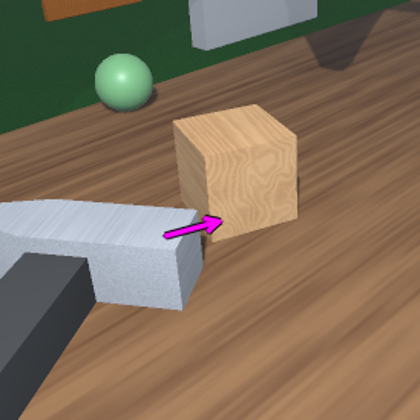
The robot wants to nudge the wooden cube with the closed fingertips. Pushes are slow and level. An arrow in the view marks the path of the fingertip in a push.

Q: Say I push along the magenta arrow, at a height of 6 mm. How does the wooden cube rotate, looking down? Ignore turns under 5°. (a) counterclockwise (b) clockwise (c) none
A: a
